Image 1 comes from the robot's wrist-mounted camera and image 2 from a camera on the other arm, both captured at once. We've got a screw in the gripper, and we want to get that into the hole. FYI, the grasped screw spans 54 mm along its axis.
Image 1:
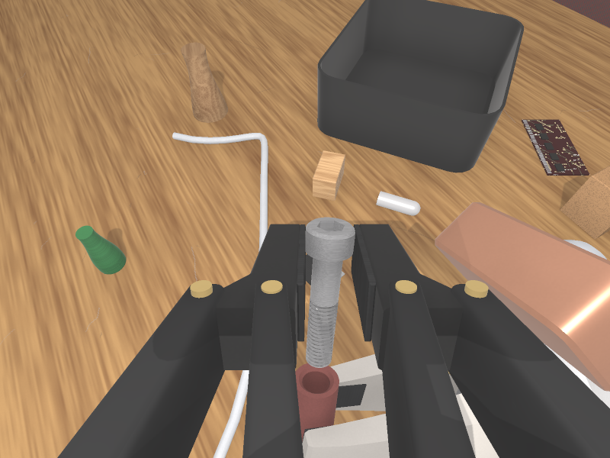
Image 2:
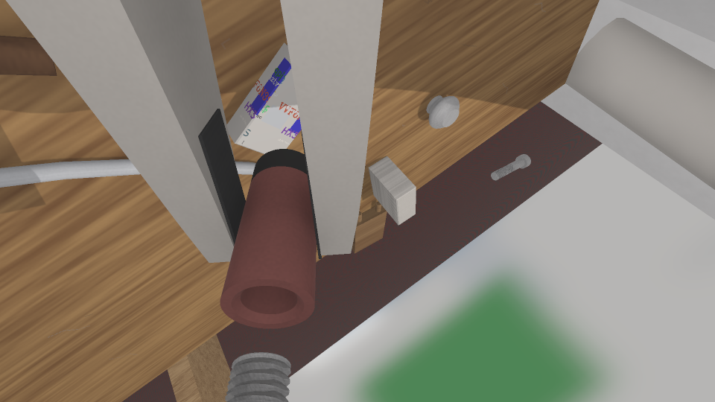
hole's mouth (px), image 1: [316, 379]
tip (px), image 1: [318, 358]
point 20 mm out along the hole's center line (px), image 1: [320, 339]
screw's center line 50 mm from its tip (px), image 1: [329, 238]
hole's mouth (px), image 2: [268, 306]
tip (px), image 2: [262, 364]
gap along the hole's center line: 11.0 mm
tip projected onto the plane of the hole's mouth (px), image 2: [270, 306]
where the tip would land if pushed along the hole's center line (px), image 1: [316, 380]
